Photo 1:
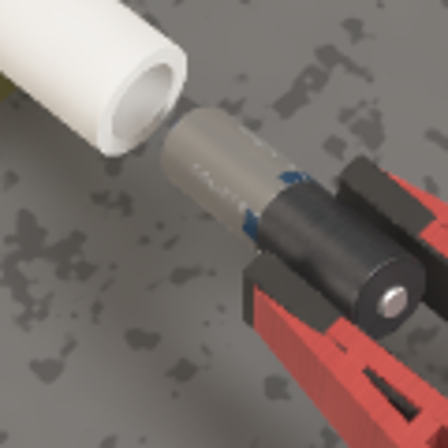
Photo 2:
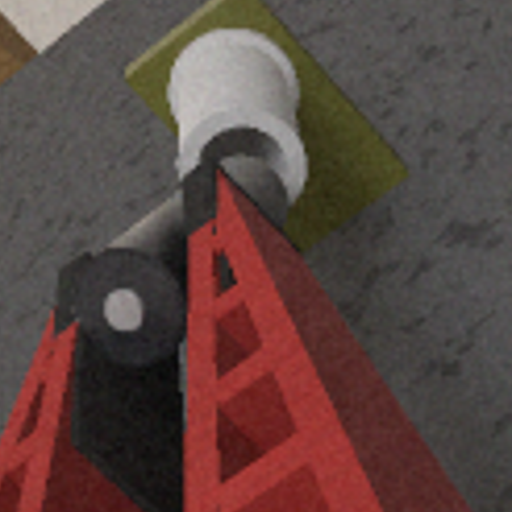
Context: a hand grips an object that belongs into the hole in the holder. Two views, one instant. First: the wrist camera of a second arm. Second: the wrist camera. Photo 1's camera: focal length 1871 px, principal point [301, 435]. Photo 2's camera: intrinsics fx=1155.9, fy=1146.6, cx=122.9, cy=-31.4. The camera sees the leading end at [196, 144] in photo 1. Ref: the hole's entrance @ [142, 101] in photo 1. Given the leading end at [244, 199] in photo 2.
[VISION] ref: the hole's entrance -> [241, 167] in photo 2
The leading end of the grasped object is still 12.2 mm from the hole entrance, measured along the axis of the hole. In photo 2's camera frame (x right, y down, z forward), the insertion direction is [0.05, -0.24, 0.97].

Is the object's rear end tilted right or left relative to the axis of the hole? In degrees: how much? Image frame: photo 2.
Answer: 17.1° left
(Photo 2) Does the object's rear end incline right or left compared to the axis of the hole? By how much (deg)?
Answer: 17.1° left
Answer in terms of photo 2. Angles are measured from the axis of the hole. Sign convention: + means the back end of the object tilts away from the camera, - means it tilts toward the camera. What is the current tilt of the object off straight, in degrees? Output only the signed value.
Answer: -12.1
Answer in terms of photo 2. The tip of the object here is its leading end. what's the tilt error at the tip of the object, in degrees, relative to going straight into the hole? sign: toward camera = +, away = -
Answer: -12.1°
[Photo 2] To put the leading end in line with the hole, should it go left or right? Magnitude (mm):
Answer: 0.2 mm right
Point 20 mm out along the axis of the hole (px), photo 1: [232, 172]
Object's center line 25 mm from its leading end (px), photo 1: [288, 218]
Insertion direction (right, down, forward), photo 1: [-0.75, -0.61, 0.26]
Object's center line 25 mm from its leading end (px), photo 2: [194, 246]
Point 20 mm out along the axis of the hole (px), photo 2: [248, 222]
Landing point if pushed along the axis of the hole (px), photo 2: [241, 168]
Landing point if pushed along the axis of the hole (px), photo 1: [142, 102]
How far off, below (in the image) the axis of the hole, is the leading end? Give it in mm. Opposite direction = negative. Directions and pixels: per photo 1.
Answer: 0.1
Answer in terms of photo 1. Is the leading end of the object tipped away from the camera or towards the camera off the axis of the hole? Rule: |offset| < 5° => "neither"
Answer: Away
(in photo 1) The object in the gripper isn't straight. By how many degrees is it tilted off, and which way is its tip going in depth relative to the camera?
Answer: 20.8°, tip away from the camera
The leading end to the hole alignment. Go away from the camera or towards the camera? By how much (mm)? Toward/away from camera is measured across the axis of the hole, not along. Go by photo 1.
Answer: 0.1 mm away
